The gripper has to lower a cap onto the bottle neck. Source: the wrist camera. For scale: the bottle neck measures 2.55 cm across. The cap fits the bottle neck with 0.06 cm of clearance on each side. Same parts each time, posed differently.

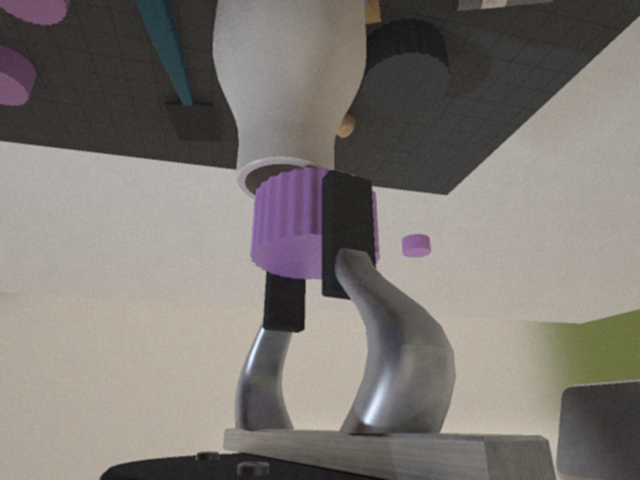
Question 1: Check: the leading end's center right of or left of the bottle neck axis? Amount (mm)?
8.1 mm right
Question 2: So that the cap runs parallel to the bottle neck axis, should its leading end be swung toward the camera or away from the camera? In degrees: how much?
1° toward
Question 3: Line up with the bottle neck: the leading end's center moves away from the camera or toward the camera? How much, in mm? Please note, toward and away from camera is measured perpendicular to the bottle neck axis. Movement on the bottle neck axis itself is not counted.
3.5 mm toward
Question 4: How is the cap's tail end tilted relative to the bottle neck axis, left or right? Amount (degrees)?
0°

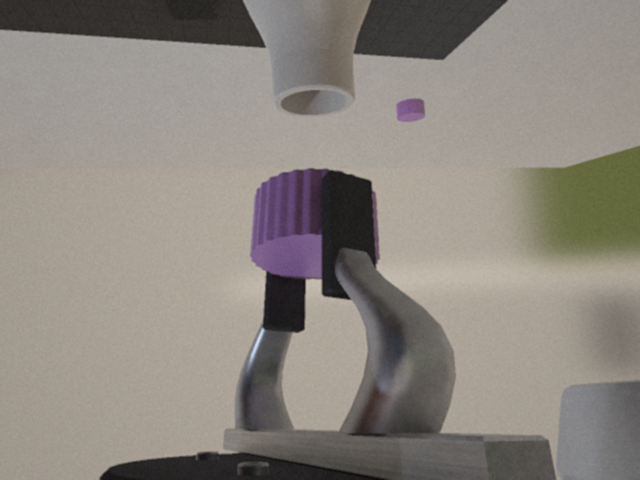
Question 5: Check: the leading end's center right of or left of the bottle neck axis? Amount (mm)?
1.2 mm left
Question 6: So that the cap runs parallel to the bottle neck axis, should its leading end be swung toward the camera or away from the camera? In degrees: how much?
20° toward
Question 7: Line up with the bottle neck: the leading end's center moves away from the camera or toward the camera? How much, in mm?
15.8 mm away
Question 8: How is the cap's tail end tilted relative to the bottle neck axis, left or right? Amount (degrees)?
3° left

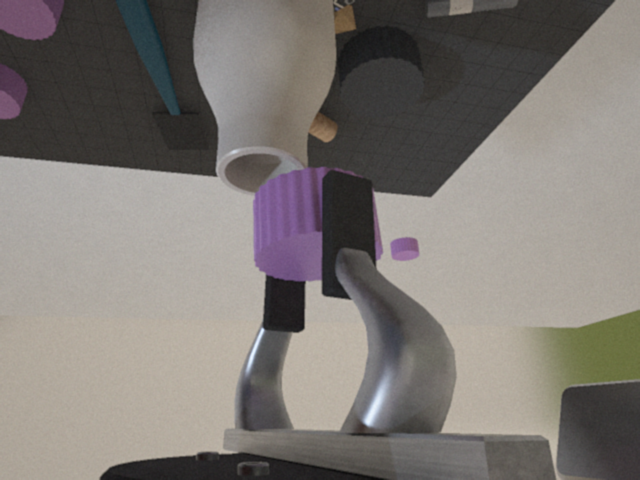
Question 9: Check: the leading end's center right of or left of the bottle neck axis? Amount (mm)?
14.2 mm right
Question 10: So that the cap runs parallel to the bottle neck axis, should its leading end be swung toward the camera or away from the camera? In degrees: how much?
1° toward
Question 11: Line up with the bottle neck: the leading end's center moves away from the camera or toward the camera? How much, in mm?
3.3 mm away
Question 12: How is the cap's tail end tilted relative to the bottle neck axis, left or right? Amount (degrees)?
3° right

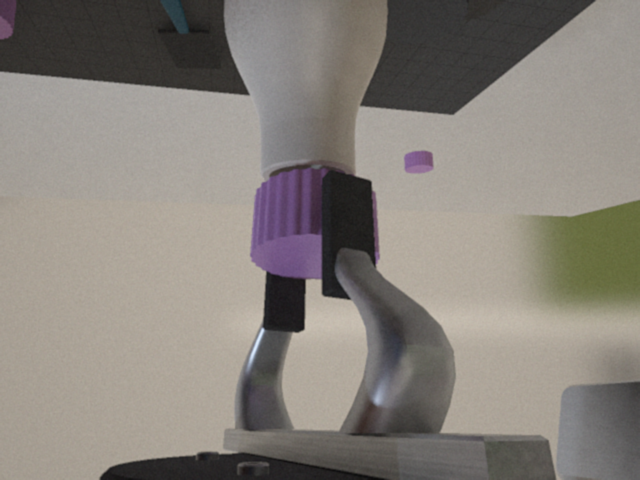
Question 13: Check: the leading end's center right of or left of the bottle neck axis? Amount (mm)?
1.9 mm right
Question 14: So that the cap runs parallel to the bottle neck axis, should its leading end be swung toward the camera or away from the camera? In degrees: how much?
15° toward
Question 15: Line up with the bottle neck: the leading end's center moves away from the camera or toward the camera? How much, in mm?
0.9 mm toward
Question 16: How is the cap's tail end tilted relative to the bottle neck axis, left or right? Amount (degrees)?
1° left

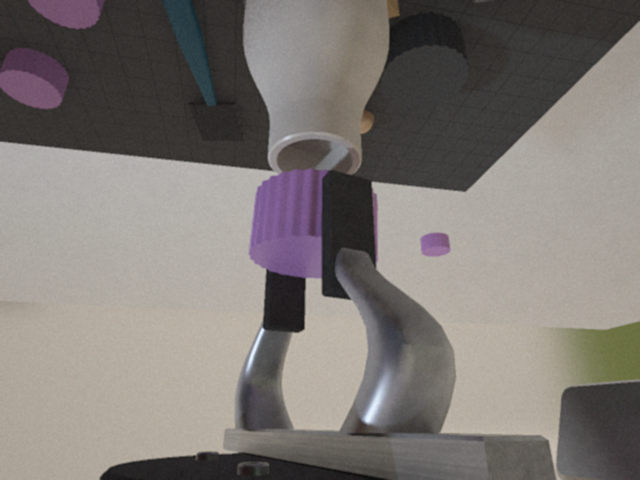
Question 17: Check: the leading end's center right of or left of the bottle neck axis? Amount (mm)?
0.6 mm right
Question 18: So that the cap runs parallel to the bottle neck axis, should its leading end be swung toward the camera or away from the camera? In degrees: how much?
1° away
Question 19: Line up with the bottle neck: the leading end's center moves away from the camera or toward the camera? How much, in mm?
1.9 mm toward
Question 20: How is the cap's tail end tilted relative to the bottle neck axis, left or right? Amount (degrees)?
2° left

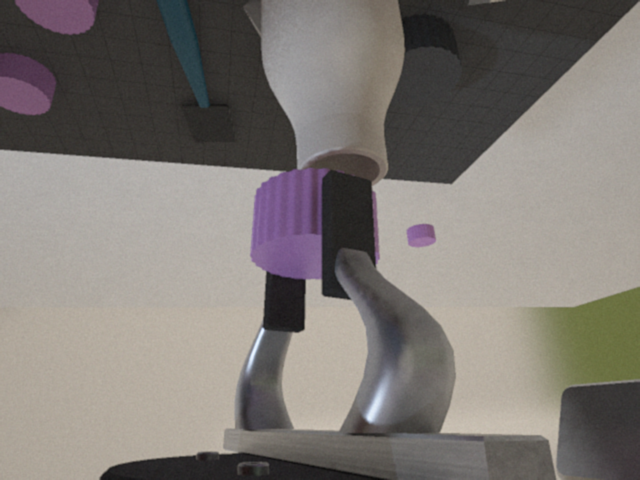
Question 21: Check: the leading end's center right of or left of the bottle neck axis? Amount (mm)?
7.9 mm left
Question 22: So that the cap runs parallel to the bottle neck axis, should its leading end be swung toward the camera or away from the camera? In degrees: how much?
1° toward
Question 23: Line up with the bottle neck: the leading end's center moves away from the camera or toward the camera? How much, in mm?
3.2 mm away
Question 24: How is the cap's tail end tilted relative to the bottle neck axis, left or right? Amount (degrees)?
3° left

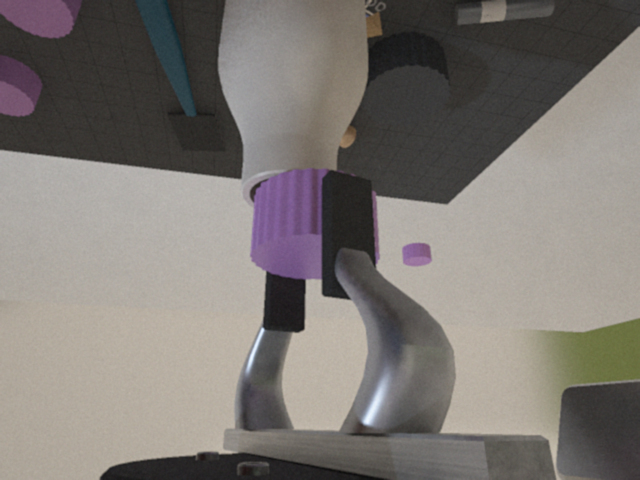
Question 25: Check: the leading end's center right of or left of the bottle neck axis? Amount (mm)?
7.1 mm right
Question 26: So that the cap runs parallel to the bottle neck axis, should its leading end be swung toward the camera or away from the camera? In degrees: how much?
0°
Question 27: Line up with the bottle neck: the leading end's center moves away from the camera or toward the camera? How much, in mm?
0.4 mm toward
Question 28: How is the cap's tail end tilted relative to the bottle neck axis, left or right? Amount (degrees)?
0°

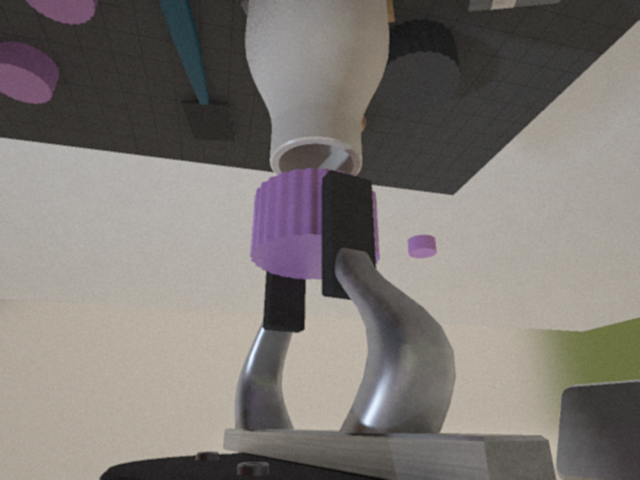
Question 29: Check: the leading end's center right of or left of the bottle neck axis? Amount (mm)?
0.0 mm
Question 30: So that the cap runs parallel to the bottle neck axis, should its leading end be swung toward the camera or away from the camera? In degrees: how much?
0°
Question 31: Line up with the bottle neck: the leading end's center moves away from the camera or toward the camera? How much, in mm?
0.0 mm
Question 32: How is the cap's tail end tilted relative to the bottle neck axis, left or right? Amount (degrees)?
0°
